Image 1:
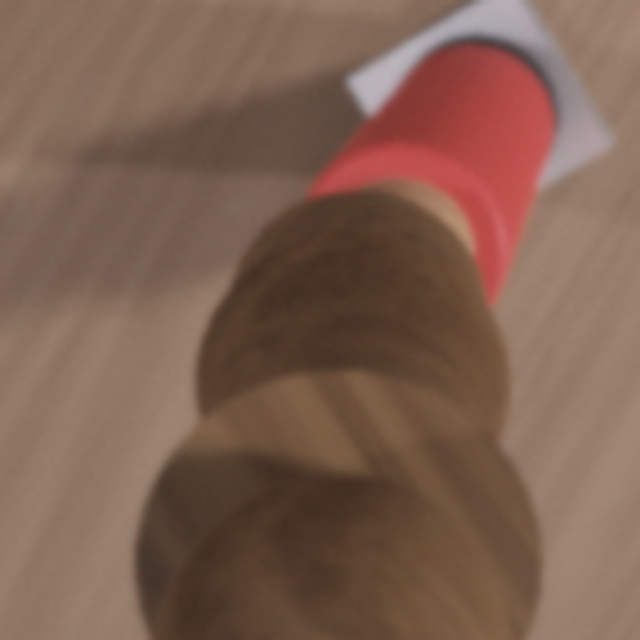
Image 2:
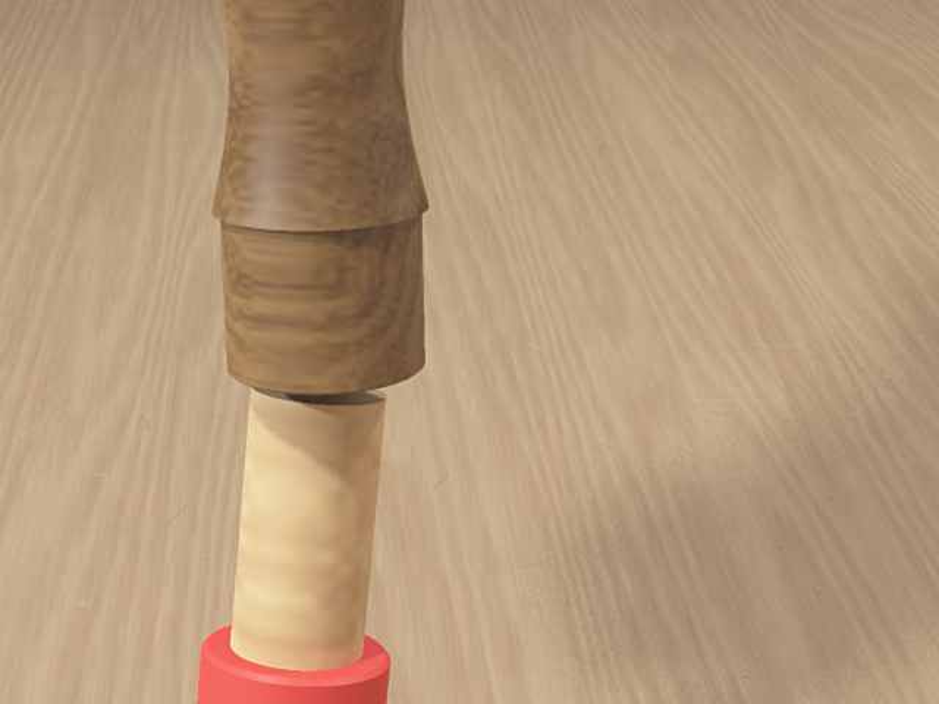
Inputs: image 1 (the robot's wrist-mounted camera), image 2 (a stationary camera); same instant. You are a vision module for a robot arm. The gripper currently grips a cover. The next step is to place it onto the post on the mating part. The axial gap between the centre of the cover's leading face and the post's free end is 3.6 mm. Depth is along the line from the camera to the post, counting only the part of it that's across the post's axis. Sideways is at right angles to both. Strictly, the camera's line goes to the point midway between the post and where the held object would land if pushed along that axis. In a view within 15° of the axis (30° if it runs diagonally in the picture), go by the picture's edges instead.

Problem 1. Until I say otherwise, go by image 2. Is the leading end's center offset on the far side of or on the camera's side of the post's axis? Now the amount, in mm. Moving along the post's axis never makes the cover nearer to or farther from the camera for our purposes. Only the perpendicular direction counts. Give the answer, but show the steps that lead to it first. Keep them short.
Image 2: leading end at [326, 366], post at [319, 390]
Image 1: leading end at [358, 316], post at [343, 346]
Let g be the gap along the axis, d the offset away from image 2's camera, and s the offset to the right in image 2
s ≈ 0.6 mm
In image 2 it looks 2.7 mm out along the axis: 0.98 g + 0.2 d = 2.7
In image 1 it looks -2.7 mm out along the axis: 0.37 g + 0.93 d - 0.08 s = -2.7
Solving: g = 3.6 mm, d = -4.3 mm
=> camera's side, 4.3 mm
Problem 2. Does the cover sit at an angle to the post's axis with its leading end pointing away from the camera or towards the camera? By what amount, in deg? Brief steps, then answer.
If it were straight, the cover would be seen about 79° from end-on
It's seen about 74° from end-on
Its back end leans 79 - 74 = 5° towards the camera, so its leading end points away from the camera
=> away, 5°
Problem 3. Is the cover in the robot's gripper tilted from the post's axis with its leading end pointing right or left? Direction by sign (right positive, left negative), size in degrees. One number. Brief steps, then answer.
Leading end at [326, 366]
30 mm back along its center line: [316, 82]
If it were straight, that would be at [351, 81]
The difference has a component of 34.6 px left
At about 9.83 px/mm, that's 34.6 / 9.83 = 3.5 mm
Its back end leans asin(3.5 / 30) = 7° that way, so its leading end points right
=> +7
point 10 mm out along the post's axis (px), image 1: [319, 388]
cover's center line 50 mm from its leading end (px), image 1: [337, 584]
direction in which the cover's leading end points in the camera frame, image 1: [-0.03, -0.16, 0.99]
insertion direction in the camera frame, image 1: [0.13, -0.18, 0.98]
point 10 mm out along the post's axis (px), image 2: [327, 299]
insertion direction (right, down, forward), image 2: [-0.10, 0.98, 0.17]
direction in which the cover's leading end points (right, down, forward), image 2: [0.01, 0.96, 0.28]
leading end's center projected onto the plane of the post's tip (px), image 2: [323, 399]
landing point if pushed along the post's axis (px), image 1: [366, 302]
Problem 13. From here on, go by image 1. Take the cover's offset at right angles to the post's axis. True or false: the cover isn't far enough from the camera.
True
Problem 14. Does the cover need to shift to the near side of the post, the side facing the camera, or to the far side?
far
